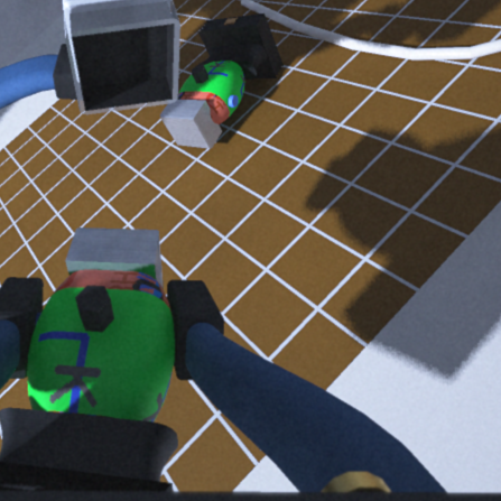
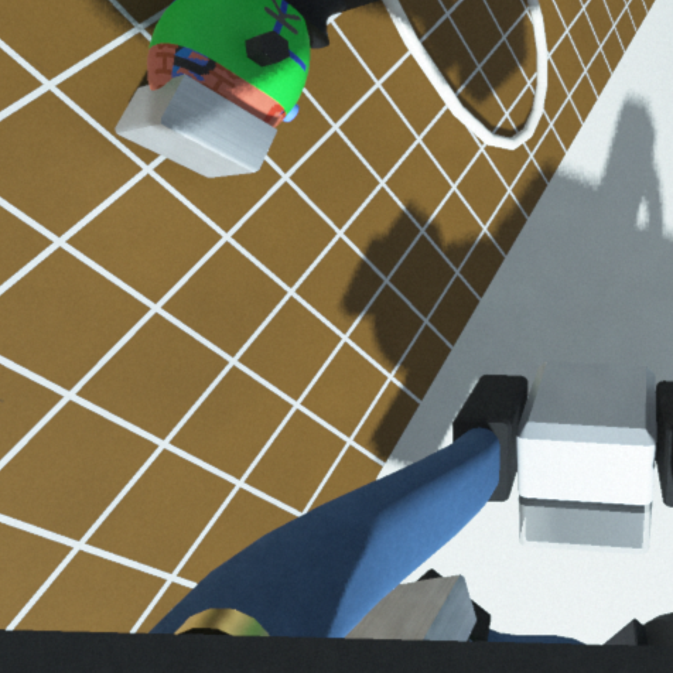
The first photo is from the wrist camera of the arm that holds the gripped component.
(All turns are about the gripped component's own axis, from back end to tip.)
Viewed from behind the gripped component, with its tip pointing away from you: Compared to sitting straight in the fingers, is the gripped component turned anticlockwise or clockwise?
Anticlockwise

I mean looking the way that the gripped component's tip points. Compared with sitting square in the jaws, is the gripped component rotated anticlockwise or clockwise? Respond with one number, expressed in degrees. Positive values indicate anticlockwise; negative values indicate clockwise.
+8

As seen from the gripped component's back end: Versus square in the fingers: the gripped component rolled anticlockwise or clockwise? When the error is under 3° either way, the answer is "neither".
Anticlockwise

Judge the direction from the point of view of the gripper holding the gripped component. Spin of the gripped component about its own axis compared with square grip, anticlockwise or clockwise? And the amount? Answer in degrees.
Anticlockwise, 8°
